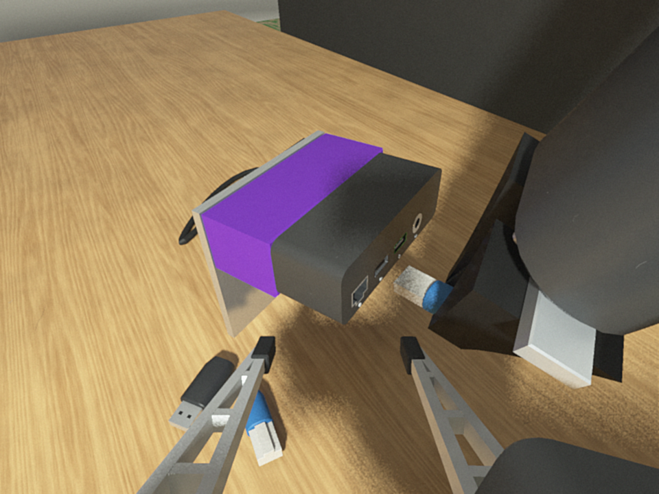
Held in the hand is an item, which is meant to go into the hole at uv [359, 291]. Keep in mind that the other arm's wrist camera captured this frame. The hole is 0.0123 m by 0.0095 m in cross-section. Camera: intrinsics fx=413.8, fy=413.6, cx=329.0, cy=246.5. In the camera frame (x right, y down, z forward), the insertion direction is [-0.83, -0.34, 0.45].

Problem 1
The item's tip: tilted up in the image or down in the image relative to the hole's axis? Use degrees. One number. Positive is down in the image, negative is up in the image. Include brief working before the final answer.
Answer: Tip at [401, 278]
10 mm back along its center line: [420, 288]
If it were straight, that would be at [422, 286]
The difference has a component of 2.5 px down in the image
At about 2.31 px/mm, that's 2.5 / 2.31 = 1.1 mm
Its tail end leans asin(1.1 / 10) = 6° that way, so its tip points up in the image
So: -6

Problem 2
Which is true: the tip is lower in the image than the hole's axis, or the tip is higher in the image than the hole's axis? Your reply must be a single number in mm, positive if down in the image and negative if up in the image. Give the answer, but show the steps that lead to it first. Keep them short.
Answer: Tip at [401, 278], hole at [359, 291]
Gap along the axis ≈ 12.8 mm
Pushed straight in, it lands at [375, 267]
Its miss has a component of 27.7 px up in the image
Scale that way ≈ 2.22 px/mm
Offset = 27.7 / 2.22 = 12.5 mm
So: -12.5

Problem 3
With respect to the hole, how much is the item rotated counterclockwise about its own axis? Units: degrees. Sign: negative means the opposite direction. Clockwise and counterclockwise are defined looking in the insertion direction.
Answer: 9

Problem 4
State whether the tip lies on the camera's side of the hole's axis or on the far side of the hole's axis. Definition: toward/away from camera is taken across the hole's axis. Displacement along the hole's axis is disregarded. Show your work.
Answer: Tip at [401, 278], hole at [359, 291]
Gap along the axis ≈ 12.8 mm
Pushed straight in, it lands at [375, 267]
Its miss has a component of 5.7 px away from the camera
Scale that way ≈ 0.76 px/mm
Offset = 5.7 / 0.76 = 7.5 mm
So: Far side

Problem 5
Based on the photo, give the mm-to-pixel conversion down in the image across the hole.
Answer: 2.3

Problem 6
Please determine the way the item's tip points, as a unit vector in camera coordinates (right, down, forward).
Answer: [-0.74, -0.41, 0.53]
